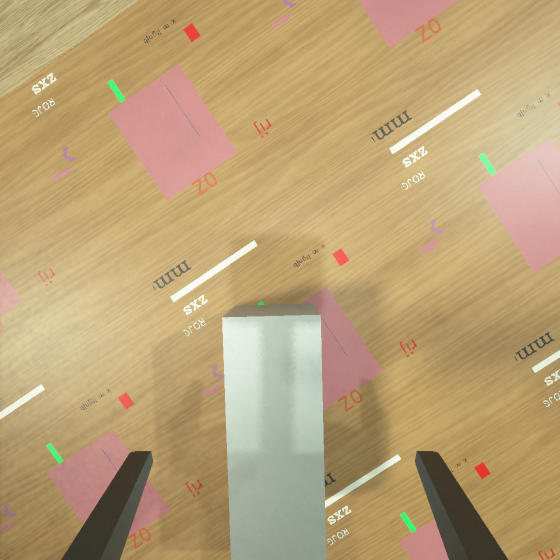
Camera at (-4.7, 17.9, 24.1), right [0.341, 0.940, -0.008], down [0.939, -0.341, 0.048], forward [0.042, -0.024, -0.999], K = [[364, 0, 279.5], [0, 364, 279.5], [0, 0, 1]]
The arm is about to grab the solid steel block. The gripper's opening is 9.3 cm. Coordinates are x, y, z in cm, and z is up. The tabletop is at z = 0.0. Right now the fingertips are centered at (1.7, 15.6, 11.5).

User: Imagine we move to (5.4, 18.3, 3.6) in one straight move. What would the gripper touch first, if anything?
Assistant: The solid steel block
